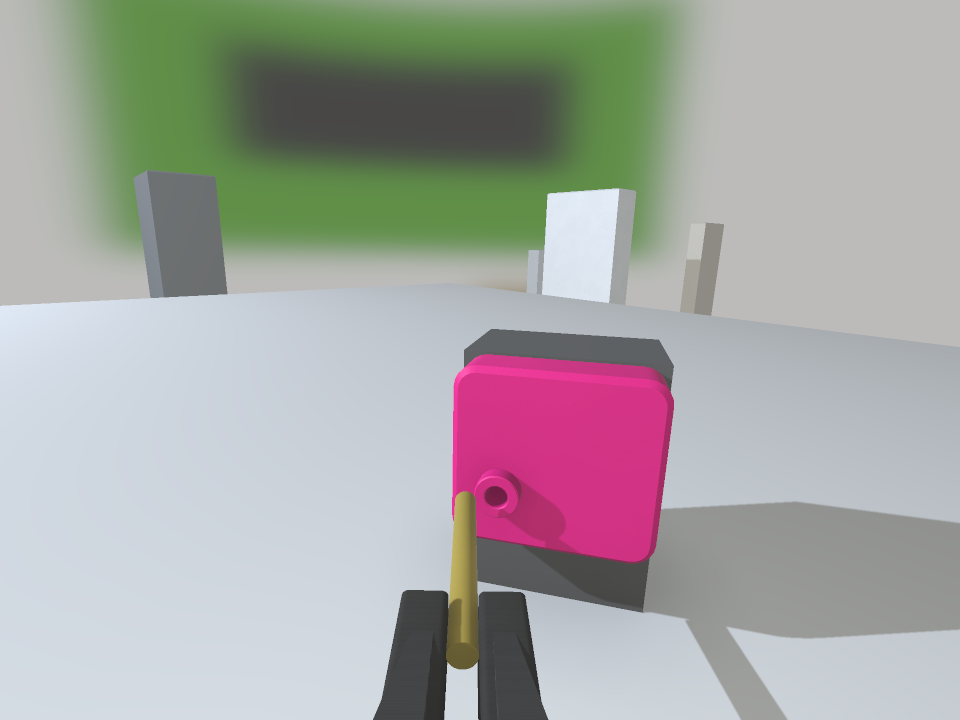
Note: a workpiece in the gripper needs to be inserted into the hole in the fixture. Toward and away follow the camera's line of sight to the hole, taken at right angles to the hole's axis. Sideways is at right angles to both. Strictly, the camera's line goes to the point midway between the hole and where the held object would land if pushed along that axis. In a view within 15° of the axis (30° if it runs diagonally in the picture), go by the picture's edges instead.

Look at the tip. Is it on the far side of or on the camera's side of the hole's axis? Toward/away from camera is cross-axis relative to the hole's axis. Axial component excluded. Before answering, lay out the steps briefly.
Tip at (465, 500), hole at (495, 497)
Gap along the axis ≈ 3.5 mm
Pushed straight in, it lands at (468, 494)
Its miss has a component of 9.9 px away from the camera
Scale that way ≈ 3.05 px/mm
Offset = 9.9 / 3.05 = 3.2 mm
So: Far side
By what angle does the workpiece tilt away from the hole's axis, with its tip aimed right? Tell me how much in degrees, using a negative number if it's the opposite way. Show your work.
Tip at (465, 500)
50 mm back along its center line: (462, 640)
If it were straight, that would be at (395, 632)
The difference has a component of 64.5 px right
At about 5.48 px/mm, that's 64.5 / 5.48 = 11.8 mm
Its tail end leans asin(11.8 / 50) = 14° that way, so its tip points left
So: -14
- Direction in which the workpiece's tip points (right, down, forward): [0.00, -0.25, 0.97]
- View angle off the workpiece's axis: 30°
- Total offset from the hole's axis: 8.1 mm
